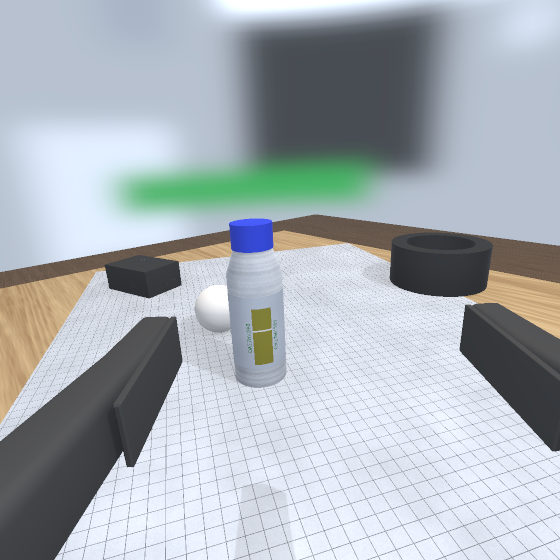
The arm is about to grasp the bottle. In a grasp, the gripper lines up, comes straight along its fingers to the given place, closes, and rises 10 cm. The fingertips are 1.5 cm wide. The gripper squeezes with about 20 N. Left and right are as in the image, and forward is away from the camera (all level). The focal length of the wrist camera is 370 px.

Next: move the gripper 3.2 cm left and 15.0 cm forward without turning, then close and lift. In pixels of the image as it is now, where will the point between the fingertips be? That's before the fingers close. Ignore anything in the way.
(249, 233)

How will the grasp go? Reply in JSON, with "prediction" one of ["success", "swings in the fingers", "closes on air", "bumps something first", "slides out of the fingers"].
{"prediction": "success"}
